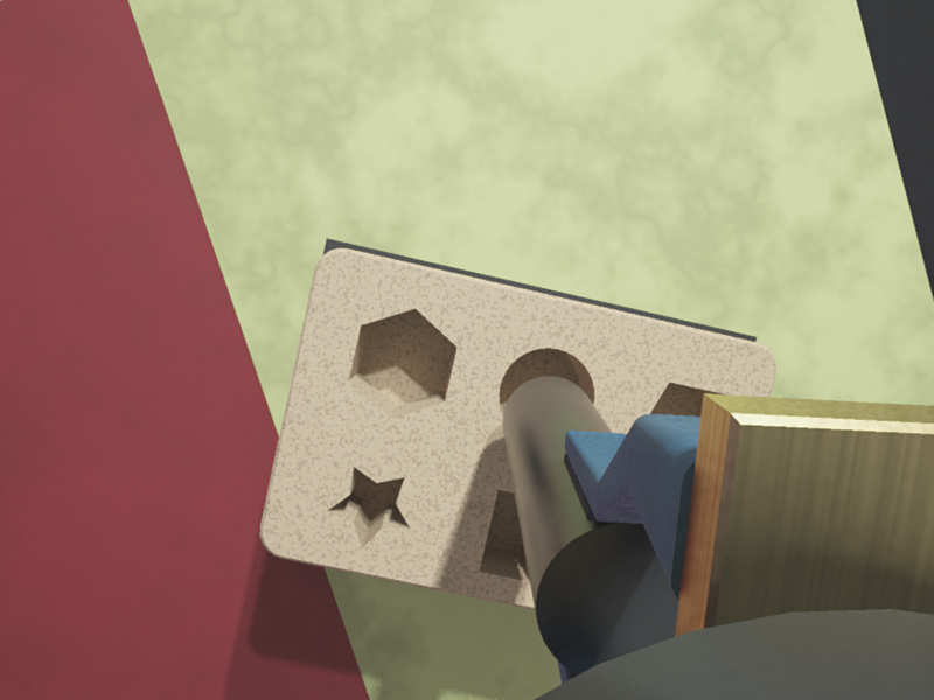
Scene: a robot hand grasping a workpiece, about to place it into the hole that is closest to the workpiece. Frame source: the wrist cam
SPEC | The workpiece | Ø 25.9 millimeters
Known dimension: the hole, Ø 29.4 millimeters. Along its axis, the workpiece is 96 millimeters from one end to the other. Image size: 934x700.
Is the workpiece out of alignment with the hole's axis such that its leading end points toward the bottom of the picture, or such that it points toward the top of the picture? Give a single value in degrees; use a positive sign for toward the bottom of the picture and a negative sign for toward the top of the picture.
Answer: -6

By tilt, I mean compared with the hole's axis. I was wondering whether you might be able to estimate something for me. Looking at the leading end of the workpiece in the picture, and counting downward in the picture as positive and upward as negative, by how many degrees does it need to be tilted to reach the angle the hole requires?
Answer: +6°

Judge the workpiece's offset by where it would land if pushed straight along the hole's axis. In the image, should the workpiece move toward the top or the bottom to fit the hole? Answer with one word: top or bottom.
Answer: top

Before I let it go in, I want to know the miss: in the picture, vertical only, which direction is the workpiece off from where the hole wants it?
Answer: Down

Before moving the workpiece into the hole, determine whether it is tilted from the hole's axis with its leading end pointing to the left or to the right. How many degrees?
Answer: 2° right

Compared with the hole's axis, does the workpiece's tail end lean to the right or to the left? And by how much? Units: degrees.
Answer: 2° left

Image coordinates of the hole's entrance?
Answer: (546, 395)

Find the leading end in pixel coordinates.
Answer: (548, 420)

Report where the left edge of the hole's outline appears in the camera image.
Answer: (499, 396)

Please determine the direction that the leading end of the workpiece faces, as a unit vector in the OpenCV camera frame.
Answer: [0.00, -0.18, 0.98]

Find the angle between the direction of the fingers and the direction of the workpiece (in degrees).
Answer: 0

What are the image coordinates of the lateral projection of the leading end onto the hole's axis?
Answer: (556, 404)

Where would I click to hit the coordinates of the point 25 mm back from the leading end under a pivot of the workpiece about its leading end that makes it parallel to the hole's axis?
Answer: (564, 438)

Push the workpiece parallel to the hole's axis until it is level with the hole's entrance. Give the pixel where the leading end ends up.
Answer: (539, 410)
